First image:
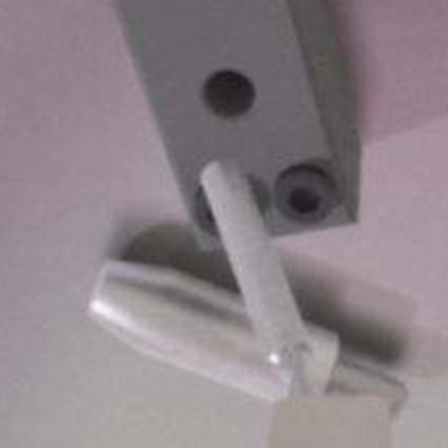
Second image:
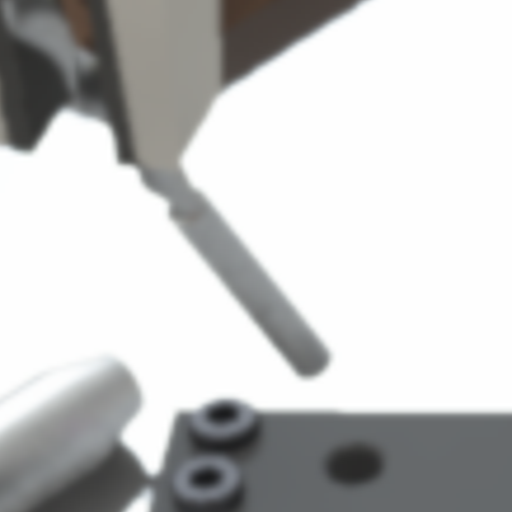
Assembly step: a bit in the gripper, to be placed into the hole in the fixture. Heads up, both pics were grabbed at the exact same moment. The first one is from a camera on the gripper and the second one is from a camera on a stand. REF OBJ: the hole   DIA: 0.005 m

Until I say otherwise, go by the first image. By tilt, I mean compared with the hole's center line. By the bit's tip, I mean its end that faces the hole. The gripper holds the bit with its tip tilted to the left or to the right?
The tip is tilted to the left.
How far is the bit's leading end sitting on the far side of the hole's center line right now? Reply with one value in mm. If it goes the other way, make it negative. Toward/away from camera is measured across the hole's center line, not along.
2.5
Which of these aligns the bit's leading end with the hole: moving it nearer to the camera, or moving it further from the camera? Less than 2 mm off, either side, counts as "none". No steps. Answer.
Nearer
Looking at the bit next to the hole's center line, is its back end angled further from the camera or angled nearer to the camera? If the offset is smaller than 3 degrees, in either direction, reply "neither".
Further
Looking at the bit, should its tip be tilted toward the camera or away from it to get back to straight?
away
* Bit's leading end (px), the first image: (221, 171)
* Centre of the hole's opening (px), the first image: (230, 94)
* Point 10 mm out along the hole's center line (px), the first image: (221, 148)
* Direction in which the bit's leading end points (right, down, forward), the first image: [-0.35, -0.81, 0.47]
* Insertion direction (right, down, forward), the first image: [-0.05, -0.68, 0.73]
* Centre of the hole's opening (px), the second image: (354, 463)
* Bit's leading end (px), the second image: (316, 365)
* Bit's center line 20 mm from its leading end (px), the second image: (205, 228)
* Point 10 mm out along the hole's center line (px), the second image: (342, 372)
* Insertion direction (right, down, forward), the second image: [0.11, 0.80, 0.59]
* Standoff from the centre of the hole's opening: 10.1 mm
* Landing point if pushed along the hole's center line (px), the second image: (328, 457)
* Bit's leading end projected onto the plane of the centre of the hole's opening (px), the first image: (229, 117)
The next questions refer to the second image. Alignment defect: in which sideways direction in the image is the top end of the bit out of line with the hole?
Left
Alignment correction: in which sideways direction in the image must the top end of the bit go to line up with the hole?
Right
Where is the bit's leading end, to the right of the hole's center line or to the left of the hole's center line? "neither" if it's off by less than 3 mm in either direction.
neither
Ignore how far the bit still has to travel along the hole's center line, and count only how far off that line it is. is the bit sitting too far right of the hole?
no
